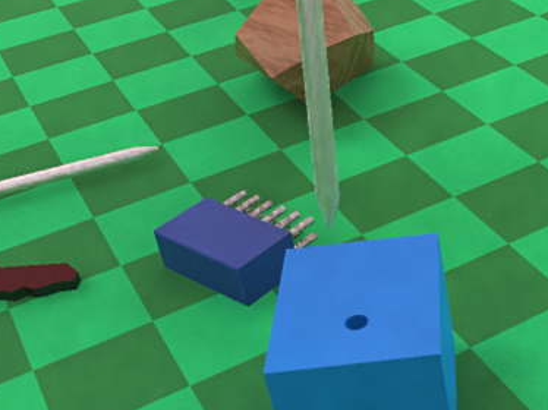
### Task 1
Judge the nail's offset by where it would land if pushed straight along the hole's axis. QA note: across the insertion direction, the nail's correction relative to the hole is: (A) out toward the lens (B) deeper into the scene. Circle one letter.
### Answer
B

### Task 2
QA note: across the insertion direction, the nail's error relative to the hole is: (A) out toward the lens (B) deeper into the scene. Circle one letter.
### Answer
A

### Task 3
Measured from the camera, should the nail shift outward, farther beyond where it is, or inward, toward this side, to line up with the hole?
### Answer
Outward

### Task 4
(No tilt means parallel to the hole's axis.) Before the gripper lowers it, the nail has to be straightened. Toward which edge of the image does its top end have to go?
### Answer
Left

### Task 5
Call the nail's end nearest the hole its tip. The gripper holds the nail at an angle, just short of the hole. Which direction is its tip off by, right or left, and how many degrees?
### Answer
Left, 6 degrees

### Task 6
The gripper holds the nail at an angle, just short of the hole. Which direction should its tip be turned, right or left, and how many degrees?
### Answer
Right, 6 degrees

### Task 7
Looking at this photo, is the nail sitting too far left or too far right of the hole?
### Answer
It's sitting too far left.

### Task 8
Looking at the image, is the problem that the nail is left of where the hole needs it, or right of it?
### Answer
It's left of it.

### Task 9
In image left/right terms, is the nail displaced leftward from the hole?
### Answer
Yes

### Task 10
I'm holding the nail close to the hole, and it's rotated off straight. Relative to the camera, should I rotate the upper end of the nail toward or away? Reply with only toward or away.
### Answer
toward

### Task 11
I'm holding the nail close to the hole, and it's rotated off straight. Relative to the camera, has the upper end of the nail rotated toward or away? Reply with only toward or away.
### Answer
away
